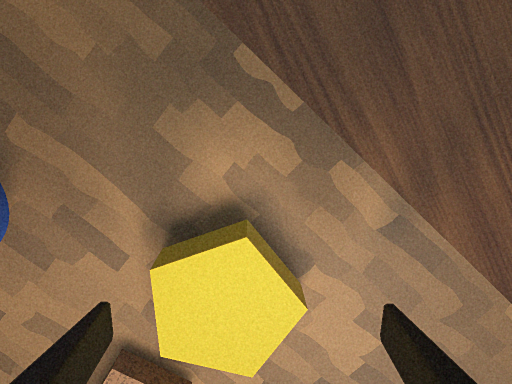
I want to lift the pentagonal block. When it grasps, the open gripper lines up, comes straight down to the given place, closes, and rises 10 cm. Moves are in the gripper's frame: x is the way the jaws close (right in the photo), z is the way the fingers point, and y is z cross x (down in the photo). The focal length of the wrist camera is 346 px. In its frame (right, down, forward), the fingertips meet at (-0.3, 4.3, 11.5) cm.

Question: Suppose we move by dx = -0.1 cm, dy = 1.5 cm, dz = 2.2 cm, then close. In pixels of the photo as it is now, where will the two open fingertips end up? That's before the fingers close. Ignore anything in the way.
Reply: (133, 315) and (354, 317)

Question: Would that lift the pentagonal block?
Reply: Yes.

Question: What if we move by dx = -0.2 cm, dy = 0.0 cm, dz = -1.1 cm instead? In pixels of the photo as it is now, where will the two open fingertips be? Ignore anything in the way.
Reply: (92, 340) and (388, 342)

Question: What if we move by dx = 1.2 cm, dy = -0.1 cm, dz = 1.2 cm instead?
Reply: (155, 297) and (401, 299)

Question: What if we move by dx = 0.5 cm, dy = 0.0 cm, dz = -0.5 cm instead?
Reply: (121, 329) and (403, 331)

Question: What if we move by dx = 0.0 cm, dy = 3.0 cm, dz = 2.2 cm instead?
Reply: (139, 348) and (354, 349)

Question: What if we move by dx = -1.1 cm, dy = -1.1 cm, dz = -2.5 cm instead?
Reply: (27, 344) and (381, 346)
